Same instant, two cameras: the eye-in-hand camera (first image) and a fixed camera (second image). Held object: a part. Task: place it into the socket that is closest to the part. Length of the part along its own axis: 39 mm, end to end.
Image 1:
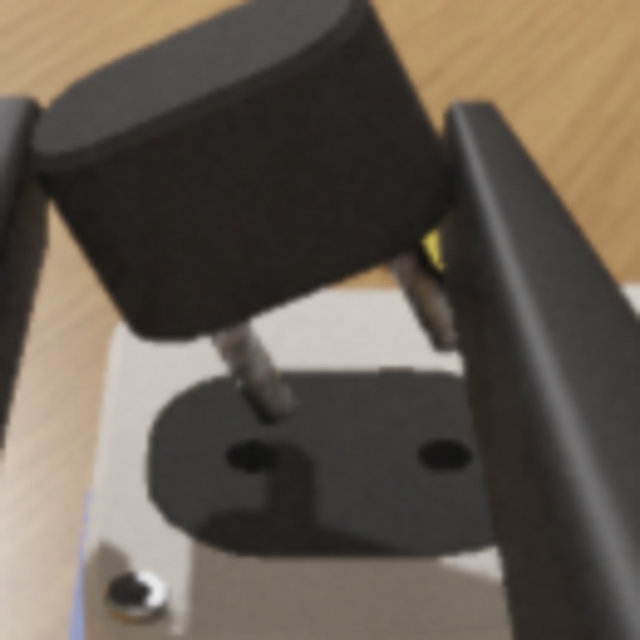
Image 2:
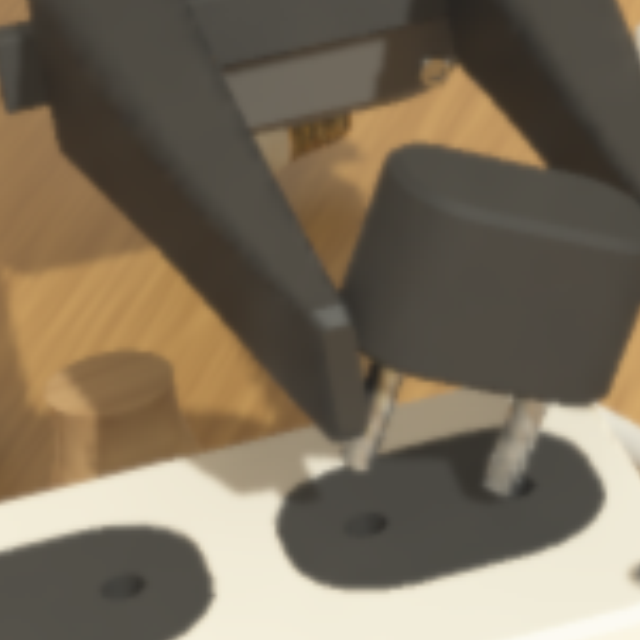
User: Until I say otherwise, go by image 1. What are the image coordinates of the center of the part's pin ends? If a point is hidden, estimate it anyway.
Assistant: (366, 379)
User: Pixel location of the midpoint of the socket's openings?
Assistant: (349, 456)
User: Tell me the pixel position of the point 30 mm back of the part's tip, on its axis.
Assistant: (231, 139)
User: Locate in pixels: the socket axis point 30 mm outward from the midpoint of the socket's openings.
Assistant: (360, 196)
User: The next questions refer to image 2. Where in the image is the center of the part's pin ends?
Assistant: (427, 477)
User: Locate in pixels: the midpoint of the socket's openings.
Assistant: (439, 506)
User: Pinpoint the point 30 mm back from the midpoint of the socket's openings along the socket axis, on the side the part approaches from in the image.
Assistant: (405, 293)
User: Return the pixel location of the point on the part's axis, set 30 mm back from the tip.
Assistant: (506, 257)
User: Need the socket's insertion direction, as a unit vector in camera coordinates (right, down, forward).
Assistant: [0.10, 0.85, 0.51]
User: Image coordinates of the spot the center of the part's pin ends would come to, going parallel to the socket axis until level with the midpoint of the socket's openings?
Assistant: (434, 524)
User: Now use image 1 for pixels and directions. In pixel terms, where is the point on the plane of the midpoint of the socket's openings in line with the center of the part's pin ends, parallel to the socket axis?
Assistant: (363, 433)
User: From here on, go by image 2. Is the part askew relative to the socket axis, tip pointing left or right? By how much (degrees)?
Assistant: left, 26 degrees
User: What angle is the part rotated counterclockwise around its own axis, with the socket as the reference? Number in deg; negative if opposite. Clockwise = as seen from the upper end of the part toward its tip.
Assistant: 0
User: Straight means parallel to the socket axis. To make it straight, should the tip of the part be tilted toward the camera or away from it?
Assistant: The tip should be tilted 4° away from the camera.
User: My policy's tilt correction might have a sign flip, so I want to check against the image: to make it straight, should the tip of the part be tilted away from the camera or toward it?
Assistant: The tip should be tilted away from the camera.
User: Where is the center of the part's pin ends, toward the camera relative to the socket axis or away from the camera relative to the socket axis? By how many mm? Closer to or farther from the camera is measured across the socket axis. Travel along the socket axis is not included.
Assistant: toward, 4.1 mm
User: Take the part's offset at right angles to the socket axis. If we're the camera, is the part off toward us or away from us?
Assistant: toward us
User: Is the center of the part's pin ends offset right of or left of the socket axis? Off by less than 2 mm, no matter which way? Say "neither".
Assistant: neither
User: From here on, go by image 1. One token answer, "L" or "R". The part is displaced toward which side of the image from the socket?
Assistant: R
